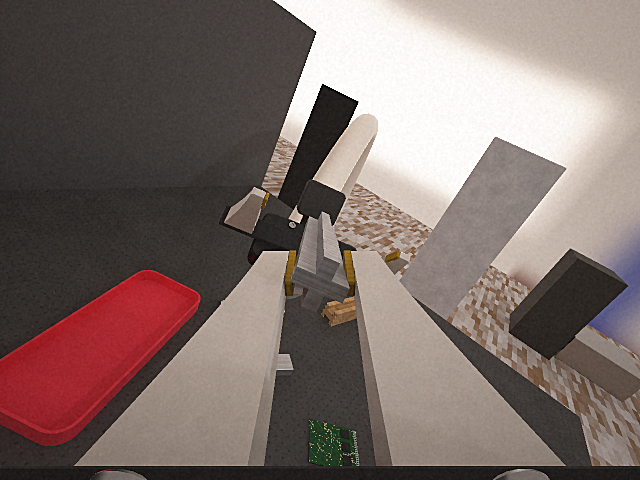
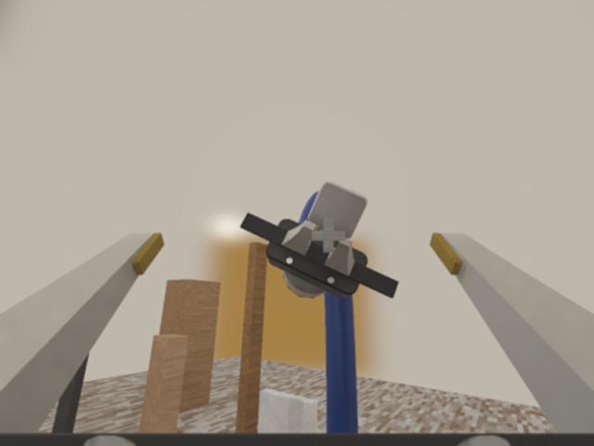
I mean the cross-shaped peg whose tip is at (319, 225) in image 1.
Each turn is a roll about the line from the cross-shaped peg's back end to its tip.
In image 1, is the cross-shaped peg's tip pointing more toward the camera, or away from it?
Away
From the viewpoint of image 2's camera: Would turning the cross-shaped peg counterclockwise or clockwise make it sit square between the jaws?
Clockwise
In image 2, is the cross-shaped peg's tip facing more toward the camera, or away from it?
Toward
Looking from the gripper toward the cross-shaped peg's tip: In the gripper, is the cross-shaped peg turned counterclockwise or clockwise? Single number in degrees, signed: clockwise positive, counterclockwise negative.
24
